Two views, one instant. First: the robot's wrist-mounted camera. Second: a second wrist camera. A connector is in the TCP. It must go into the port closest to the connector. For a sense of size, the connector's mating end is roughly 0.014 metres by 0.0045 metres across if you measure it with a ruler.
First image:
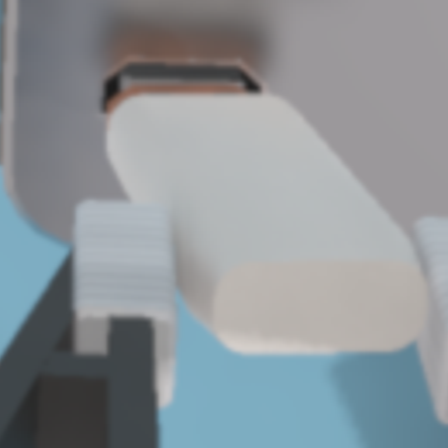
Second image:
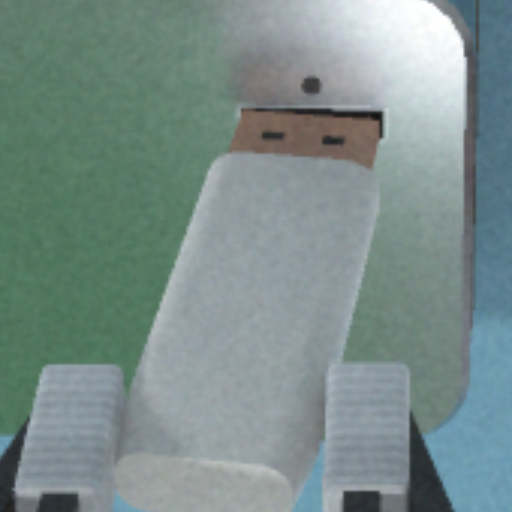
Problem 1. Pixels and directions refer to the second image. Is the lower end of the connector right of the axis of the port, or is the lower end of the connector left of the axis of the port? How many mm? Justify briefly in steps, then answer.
Leading end at [311, 131], port at [312, 130]
Gap along the axis ≈ 1.8 mm
Pushed straight in, it lands at [312, 122]
Its miss has a component of 1.1 px left
Scale that way ≈ 9.72 px/mm
Offset = 1.1 / 9.72 = 0.1 mm
Final answer: 0.1 mm left
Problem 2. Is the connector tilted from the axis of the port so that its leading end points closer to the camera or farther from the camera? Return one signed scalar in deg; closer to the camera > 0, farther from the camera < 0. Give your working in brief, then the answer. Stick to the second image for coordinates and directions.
Leading end at [311, 131]
50 mm back along its center line: [204, 484]
If it were straight, that would be at [271, 446]
The difference has a component of 49.4 px farther from the camera
At about 9.46 px/mm, that's 49.4 / 9.46 = 5.2 mm
Its tail end leans asin(5.2 / 50) = 6° that way, so its leading end points closer to the camera
Final answer: 6
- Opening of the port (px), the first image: [182, 90]
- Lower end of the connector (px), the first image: [182, 107]
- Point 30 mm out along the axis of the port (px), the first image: [208, 221]
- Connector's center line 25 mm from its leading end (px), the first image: [241, 191]
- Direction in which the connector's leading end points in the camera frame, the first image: [-0.09, -0.29, 0.95]
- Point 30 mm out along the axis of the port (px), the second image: [291, 300]
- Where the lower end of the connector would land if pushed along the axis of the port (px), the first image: [181, 100]
